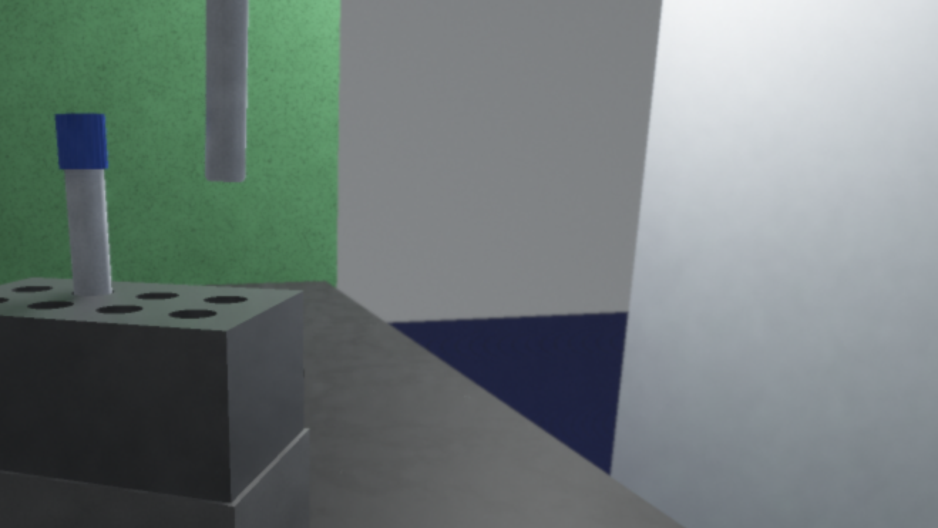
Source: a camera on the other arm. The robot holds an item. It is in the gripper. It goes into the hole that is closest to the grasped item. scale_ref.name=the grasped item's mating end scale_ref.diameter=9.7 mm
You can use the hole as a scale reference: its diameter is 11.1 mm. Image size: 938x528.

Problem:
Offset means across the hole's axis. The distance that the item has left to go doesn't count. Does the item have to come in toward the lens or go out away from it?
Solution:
in

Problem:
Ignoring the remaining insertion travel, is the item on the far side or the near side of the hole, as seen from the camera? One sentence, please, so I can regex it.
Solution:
It is on the far side.

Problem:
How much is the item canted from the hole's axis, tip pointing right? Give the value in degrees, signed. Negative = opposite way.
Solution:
-2

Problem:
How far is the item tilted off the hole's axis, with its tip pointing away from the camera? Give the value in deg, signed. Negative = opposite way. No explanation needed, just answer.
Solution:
0

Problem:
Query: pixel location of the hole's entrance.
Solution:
(225,299)

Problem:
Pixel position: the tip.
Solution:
(225,181)

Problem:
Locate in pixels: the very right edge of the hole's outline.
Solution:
(248,299)

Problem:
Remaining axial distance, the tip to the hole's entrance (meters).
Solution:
0.028 m

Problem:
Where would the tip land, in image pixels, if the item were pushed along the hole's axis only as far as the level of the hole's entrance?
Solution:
(228,296)

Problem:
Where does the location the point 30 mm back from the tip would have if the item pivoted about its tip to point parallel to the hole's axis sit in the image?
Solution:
(221,47)

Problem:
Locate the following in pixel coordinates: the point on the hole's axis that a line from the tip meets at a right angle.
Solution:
(222,181)

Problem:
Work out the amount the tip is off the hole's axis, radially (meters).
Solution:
0.004 m
